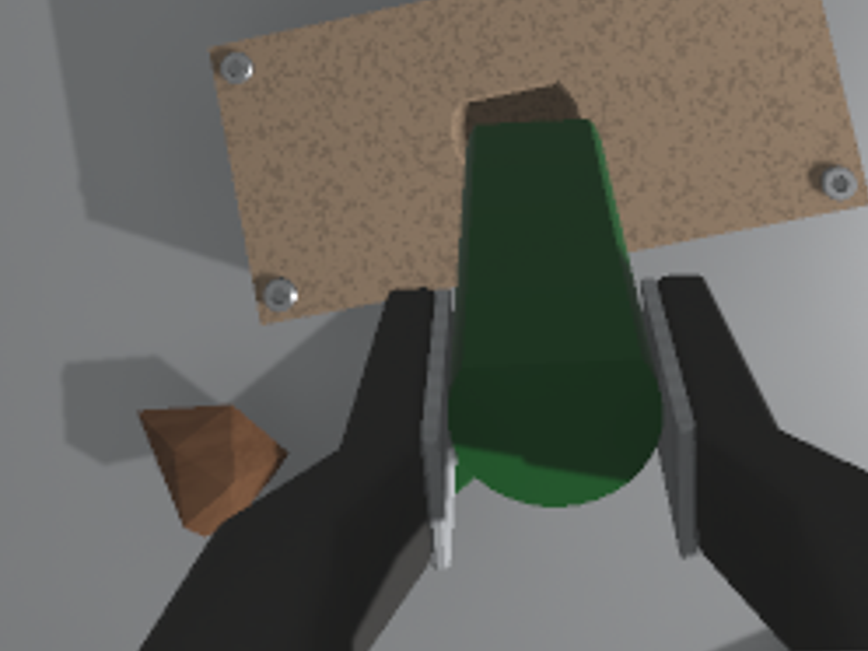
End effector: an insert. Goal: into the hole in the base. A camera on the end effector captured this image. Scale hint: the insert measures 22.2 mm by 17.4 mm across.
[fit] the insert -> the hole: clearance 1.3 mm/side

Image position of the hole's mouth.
(516, 131)
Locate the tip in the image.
(534, 158)
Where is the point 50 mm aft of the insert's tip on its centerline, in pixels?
(550, 360)
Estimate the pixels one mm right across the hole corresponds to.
4.9
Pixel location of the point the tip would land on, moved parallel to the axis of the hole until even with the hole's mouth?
(539, 125)
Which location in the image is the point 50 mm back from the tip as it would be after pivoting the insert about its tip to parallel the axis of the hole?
(523, 227)
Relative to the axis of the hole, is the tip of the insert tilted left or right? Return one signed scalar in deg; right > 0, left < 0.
-3
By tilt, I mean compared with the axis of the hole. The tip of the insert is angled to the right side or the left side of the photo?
It is angled to the left side.
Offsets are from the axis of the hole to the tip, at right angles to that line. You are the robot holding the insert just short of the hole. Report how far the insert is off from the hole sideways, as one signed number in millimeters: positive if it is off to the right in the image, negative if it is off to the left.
+5 mm
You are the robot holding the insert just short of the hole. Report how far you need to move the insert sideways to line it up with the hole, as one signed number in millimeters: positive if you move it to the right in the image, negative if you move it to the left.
-5 mm
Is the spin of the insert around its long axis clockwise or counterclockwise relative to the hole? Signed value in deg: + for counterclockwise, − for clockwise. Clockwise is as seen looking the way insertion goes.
-9
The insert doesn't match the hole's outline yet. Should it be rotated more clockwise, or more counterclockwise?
It should be rotated more counterclockwise.
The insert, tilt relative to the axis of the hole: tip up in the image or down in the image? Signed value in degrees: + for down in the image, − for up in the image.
-17
